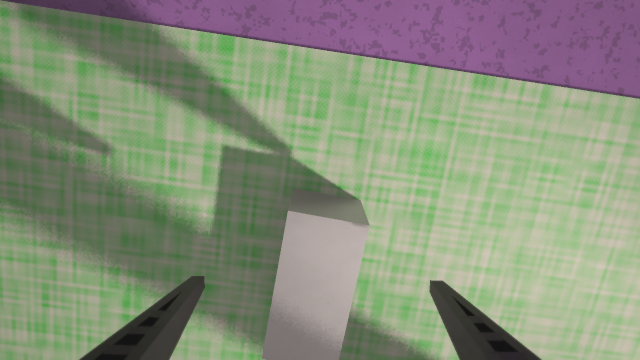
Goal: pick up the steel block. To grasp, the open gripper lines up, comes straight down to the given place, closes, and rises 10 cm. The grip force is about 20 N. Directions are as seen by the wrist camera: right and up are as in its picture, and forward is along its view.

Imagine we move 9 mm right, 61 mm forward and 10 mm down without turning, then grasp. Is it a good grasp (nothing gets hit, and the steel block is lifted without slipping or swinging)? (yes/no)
yes
